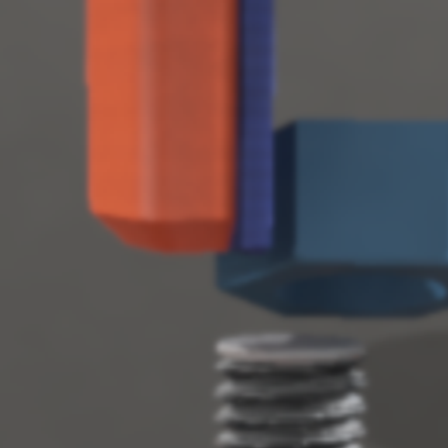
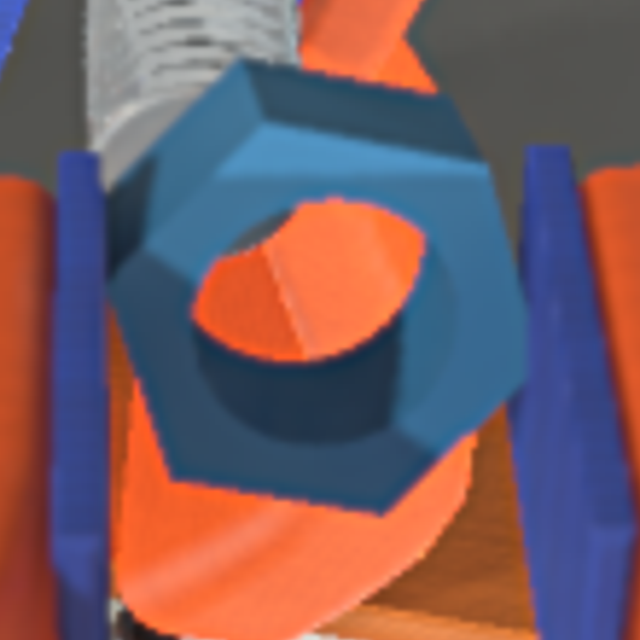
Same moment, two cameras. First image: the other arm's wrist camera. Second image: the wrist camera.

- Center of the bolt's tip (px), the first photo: [291, 342]
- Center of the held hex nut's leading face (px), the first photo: [360, 293]
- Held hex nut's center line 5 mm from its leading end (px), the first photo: [361, 214]
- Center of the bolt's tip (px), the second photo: [198, 179]
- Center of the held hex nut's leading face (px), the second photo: [297, 245]
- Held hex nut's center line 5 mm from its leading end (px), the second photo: [313, 291]
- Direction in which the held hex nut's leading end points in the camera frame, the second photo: [-0.11, -0.40, 0.91]
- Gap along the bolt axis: 3.1 mm
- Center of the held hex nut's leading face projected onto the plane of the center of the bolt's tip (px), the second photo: [294, 200]
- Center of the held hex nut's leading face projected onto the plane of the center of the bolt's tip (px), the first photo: [359, 342]
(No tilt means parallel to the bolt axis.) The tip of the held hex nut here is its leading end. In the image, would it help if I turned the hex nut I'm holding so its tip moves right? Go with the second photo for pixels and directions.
Yes
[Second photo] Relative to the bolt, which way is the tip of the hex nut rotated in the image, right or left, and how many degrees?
Left, 6 degrees
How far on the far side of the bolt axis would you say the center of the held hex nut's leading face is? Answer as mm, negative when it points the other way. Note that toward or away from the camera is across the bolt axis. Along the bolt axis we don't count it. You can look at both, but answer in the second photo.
1.5
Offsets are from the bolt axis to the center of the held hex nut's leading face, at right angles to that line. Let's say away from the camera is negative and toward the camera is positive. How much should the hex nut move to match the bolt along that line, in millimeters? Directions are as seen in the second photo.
+1.5 mm
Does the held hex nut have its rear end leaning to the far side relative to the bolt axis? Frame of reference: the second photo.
No
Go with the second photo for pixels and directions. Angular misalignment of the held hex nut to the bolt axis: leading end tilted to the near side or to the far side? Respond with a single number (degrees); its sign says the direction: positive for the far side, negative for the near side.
16
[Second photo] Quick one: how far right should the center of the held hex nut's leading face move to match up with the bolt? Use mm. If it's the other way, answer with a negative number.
-4.1
